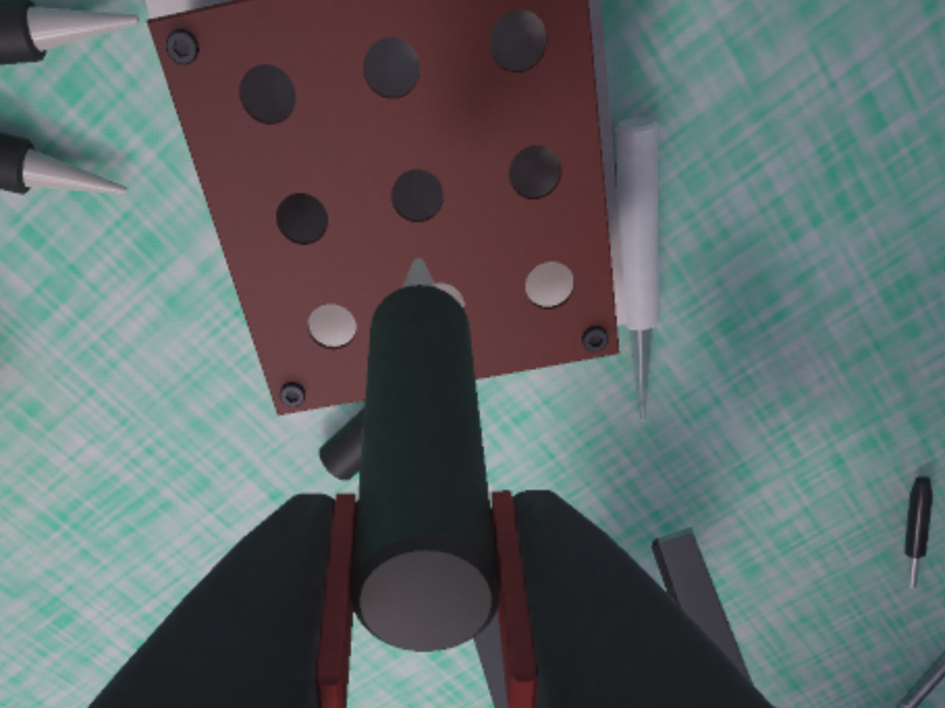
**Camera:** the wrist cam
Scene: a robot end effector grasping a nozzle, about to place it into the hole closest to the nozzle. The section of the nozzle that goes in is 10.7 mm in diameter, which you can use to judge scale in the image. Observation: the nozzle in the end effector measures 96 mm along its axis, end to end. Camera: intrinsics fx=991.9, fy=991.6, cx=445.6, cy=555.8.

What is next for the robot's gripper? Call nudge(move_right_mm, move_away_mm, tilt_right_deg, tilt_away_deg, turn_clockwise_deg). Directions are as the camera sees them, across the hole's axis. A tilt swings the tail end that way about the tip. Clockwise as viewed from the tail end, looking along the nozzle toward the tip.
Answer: nudge(0.0, 0.1, 0, 0, 0)
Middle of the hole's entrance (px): (417, 196)
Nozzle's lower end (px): (418, 263)
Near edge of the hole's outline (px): (417, 169)
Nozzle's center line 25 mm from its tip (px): (419, 321)
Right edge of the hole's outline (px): (443, 196)
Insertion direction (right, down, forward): [-0.03, -0.61, 0.79]
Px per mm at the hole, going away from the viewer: 4.8
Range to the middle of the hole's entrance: 22.5 cm
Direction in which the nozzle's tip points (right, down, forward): [-0.03, -0.61, 0.79]
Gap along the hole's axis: 39 mm
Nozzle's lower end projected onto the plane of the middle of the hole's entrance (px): (417, 196)
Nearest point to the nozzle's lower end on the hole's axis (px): (418, 264)
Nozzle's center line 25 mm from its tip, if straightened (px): (419, 321)
